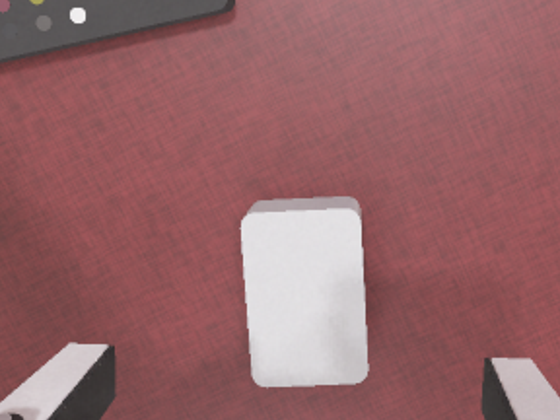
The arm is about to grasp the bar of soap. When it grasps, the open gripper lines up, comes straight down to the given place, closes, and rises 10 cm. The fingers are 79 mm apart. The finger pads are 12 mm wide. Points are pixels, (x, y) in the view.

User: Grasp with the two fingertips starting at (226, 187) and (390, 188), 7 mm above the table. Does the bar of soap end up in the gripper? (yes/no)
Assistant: no
